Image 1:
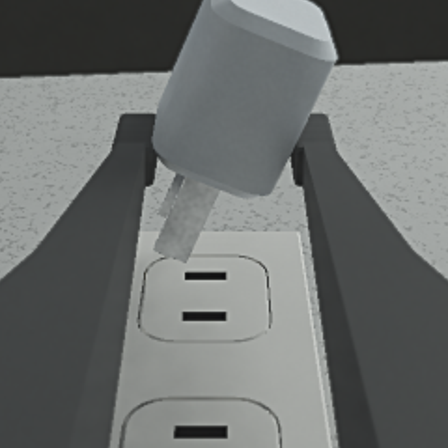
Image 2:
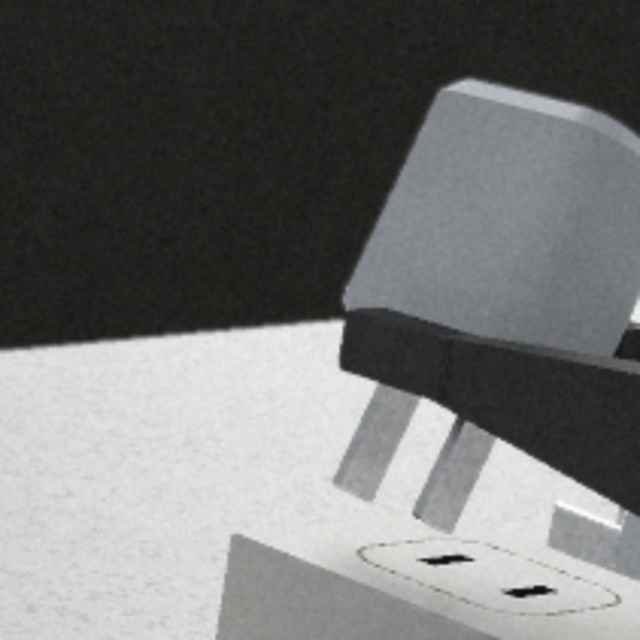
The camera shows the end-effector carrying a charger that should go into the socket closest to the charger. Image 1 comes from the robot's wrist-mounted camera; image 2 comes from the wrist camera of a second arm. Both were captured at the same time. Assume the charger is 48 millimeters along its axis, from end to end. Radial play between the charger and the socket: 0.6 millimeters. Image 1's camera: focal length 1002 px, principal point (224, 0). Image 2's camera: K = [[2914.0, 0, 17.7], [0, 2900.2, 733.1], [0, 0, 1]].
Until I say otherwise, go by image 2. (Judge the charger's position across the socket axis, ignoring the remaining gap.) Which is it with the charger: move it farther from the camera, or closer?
Move it closer to the camera, 2.0 mm.
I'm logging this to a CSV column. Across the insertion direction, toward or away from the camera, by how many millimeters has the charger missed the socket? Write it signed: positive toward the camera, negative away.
-2.0
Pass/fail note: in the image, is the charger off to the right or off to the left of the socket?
Off to the left
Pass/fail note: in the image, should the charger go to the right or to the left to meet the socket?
To the right
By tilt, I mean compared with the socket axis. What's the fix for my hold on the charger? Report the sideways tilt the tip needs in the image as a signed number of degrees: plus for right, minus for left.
15.4°
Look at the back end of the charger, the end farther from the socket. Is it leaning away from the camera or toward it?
Away
